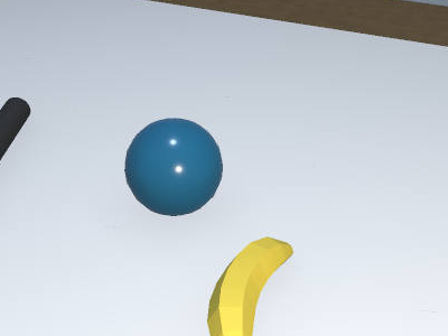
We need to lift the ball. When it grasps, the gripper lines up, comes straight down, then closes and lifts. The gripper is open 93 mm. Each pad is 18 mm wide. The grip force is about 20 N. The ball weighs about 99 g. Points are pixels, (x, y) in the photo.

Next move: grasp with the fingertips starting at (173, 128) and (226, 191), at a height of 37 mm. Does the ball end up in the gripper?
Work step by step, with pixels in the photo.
Way in: clear.
The fingers overlap it by 29 mm from their tips.
Width at the pads: 64 mm
Once gripped, the pads press on it about 20° from head-on.
Weight: about 99 g
Center of mass: (173, 166), 18 mm horizontally from the middle of where it's gripped
The pads can hold that.
Answer: Yes
